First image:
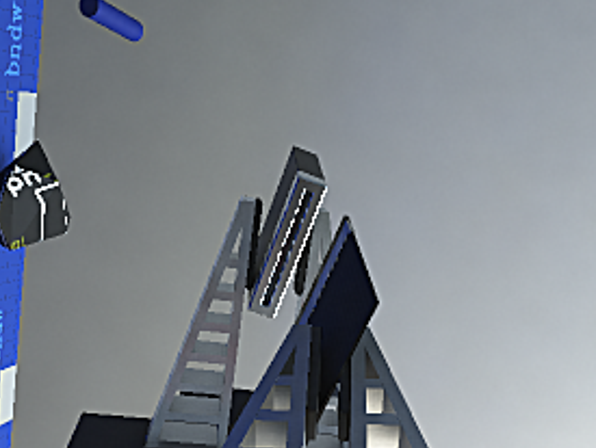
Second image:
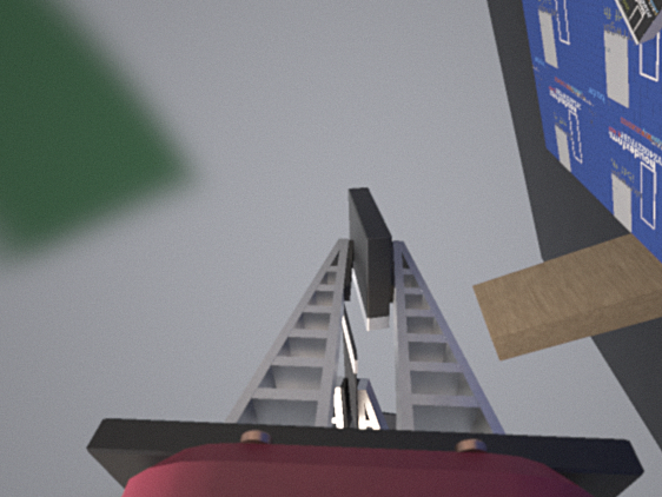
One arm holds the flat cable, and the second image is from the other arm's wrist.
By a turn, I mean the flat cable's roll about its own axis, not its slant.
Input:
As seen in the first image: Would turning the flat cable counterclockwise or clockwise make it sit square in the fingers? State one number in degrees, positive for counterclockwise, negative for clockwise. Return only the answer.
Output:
22

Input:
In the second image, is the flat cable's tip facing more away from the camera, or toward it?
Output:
Toward
